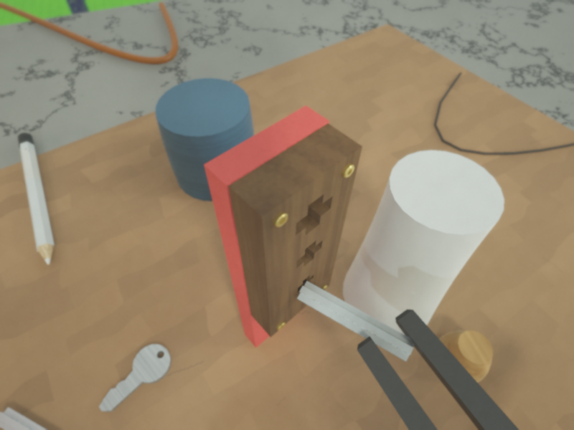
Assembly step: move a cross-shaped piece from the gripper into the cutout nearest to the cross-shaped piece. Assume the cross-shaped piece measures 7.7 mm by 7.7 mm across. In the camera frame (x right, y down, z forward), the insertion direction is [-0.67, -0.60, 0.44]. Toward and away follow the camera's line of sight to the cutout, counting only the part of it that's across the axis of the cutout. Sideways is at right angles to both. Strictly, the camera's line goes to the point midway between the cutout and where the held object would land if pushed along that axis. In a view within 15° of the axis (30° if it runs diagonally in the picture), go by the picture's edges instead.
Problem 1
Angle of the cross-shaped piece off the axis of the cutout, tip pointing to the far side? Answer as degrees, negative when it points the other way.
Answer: -4

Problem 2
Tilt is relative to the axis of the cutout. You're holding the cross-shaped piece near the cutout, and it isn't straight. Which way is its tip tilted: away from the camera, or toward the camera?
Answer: toward

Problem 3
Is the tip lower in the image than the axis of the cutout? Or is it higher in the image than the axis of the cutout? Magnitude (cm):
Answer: 0.29 cm lower

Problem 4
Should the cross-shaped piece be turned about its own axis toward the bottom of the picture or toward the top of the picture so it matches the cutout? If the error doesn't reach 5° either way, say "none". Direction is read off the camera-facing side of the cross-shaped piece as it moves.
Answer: up

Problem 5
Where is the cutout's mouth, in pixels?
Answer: (306, 283)

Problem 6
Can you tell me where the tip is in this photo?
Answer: (302, 290)

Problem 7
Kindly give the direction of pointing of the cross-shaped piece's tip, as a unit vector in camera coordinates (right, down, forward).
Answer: [-0.84, -0.42, 0.34]

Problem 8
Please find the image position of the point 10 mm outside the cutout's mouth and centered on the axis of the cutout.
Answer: (324, 300)

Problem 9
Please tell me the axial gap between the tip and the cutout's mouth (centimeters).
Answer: 0.12

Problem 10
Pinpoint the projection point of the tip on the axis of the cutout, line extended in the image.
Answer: (308, 285)

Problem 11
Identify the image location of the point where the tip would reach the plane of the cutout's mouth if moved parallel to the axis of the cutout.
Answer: (300, 288)
